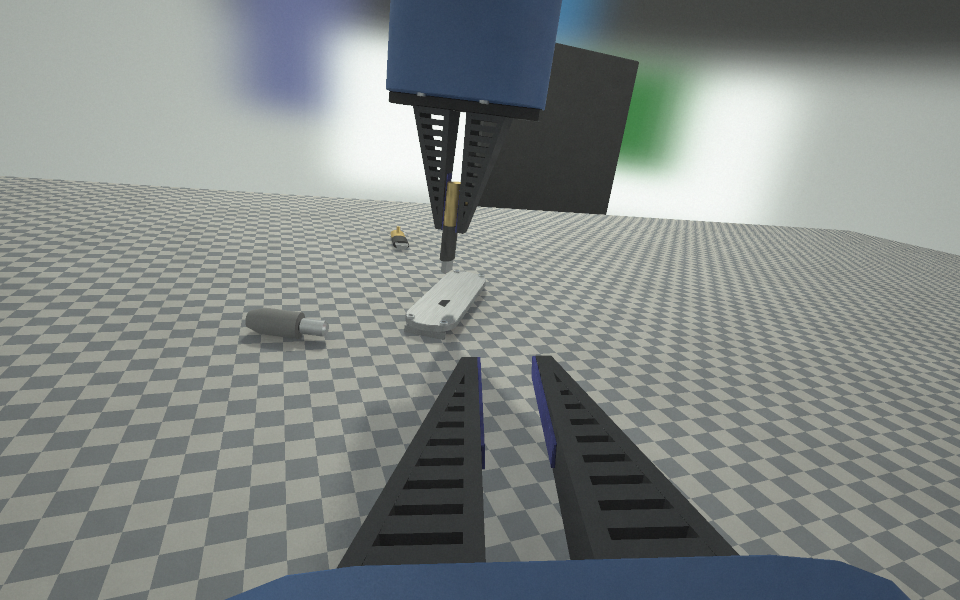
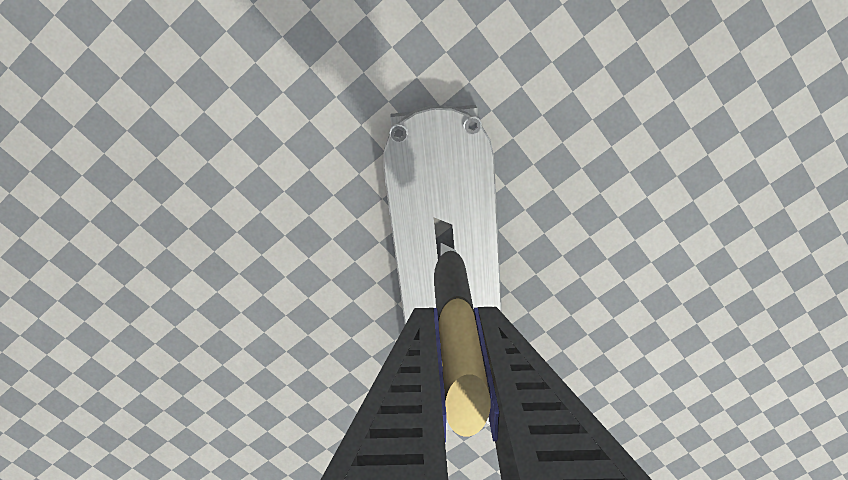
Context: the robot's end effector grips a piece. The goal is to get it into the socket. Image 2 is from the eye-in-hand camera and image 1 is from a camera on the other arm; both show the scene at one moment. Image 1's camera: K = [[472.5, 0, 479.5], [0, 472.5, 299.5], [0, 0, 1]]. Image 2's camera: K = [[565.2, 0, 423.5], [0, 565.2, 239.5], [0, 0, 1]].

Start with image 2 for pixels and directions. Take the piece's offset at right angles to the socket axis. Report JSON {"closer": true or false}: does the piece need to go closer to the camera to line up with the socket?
{"closer": false}
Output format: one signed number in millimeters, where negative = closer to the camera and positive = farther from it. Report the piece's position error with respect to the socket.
-3.3
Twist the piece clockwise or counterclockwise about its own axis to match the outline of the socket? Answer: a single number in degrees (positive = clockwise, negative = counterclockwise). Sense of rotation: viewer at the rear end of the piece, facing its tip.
-5
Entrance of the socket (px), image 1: [443, 302]
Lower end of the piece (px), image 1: [445, 271]
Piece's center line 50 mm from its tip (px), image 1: [454, 188]
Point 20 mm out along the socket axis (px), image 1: [447, 272]
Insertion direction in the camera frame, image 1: [-0.12, 0.93, 0.34]
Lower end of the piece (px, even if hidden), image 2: [448, 262]
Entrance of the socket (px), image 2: [444, 238]
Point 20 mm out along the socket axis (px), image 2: [449, 270]
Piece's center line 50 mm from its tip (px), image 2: [466, 393]
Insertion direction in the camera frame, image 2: [-0.03, -0.43, 0.90]
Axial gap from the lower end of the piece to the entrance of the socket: 21.8 mm
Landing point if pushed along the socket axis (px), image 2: [443, 228]
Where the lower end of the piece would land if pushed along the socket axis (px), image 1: [442, 304]
